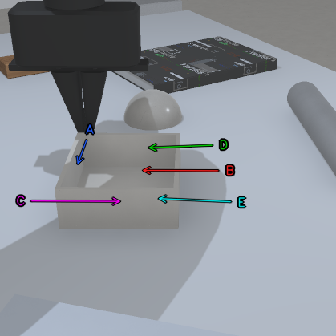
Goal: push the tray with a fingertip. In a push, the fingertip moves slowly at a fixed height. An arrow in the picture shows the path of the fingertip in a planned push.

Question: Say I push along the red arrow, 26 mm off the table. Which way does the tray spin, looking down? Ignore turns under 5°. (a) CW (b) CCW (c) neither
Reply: c
